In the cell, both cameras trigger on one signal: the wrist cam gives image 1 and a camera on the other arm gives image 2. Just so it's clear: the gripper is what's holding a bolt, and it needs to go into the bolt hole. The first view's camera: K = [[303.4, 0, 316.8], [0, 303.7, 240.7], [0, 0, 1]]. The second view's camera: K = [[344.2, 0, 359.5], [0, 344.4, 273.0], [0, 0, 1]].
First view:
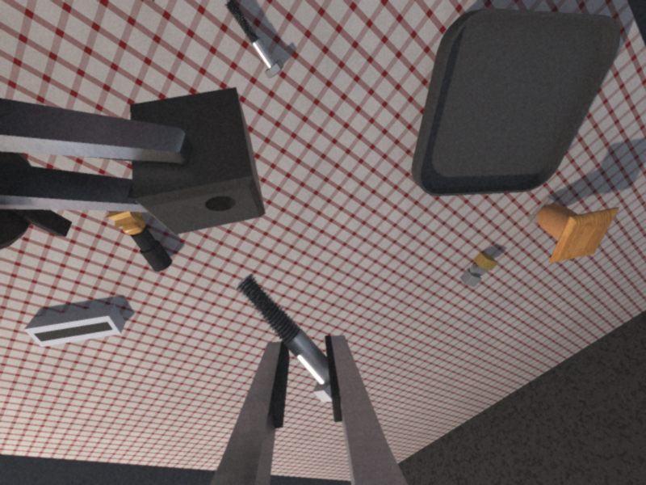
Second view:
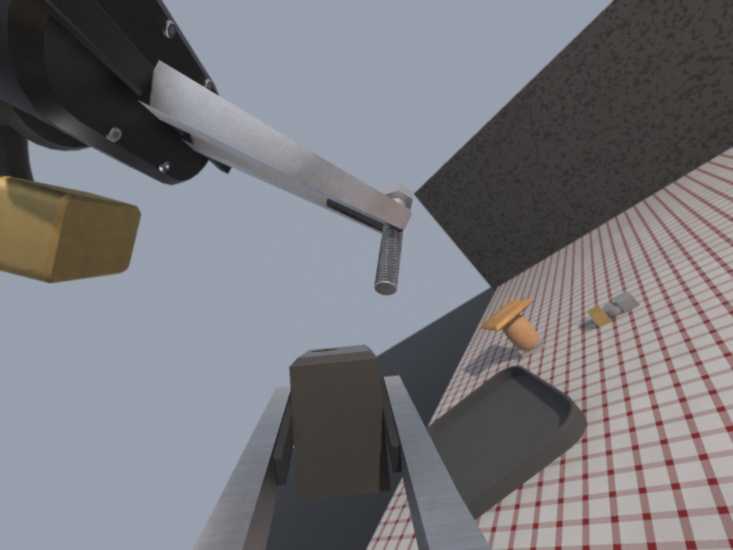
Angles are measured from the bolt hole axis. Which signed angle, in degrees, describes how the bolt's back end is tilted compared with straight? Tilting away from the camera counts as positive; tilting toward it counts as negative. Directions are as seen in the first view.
+10°
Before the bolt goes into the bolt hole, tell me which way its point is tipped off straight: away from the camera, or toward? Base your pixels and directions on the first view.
Toward
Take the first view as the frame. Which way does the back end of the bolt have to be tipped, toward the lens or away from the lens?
Toward the lens
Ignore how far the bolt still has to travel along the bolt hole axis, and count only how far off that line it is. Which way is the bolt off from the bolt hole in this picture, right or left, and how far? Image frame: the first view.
Right, 3 mm
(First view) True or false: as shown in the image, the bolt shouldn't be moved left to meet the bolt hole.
False
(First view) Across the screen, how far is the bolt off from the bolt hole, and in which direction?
3 mm to the right
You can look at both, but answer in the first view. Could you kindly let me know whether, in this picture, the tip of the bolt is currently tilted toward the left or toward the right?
The tip is tilted toward the left.
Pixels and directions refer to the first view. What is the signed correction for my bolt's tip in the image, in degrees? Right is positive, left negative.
32°
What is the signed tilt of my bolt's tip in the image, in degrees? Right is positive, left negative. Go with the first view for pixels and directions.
-32°
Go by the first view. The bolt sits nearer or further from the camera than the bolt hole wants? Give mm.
Further, 22 mm.
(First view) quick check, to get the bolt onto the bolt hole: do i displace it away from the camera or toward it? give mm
toward the camera, 22 mm
